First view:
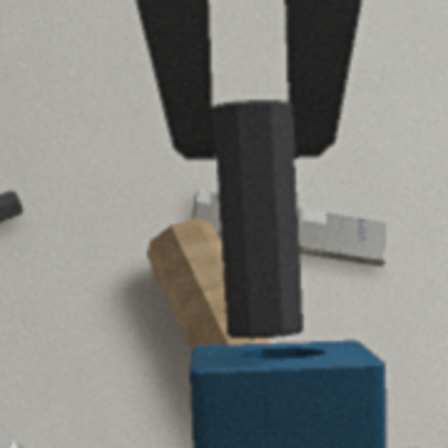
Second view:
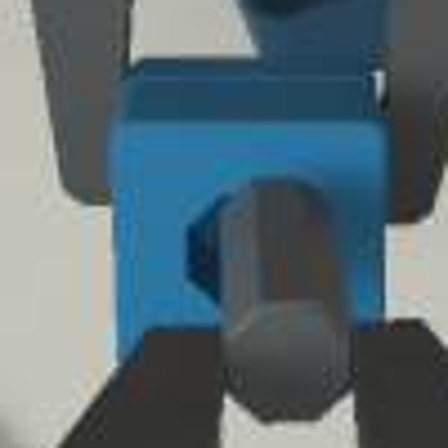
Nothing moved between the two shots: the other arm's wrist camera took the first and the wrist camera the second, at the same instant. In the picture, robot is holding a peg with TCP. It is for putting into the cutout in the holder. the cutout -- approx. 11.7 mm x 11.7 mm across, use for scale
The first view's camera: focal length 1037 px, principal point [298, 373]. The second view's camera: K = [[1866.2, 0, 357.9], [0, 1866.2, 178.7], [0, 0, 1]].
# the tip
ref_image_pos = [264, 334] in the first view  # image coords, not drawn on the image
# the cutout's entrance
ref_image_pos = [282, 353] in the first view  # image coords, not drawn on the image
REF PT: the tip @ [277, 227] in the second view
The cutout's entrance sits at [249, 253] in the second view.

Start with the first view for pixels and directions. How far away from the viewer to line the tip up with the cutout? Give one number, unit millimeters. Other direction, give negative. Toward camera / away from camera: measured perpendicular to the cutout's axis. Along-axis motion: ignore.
4
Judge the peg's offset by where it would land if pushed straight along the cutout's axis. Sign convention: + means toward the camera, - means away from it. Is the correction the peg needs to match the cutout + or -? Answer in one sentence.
The correction is -.
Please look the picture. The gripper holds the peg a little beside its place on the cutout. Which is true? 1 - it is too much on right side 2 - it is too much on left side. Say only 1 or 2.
2
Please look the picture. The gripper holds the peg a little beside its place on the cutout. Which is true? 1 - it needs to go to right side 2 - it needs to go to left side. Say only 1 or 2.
1
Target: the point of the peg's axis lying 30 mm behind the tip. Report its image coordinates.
[251, 104]
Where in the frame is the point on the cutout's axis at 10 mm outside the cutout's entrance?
[280, 280]
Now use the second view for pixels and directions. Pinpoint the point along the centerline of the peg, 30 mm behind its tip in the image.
[288, 365]
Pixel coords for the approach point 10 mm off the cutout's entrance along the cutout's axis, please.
[248, 294]
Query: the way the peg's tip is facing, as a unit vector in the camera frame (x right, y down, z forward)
[-0.07, -0.32, 0.94]
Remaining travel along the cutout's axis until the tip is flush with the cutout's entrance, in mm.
3 mm
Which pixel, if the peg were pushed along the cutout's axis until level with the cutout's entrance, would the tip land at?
[277, 215]
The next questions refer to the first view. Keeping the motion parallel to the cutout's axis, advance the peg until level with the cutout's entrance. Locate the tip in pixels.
[265, 357]
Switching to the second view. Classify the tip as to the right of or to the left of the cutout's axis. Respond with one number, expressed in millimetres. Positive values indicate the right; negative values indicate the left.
2
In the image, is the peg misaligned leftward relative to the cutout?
No
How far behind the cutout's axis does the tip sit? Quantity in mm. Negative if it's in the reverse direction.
-4
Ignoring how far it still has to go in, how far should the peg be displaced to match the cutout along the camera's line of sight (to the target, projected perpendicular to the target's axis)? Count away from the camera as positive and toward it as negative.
+4 mm
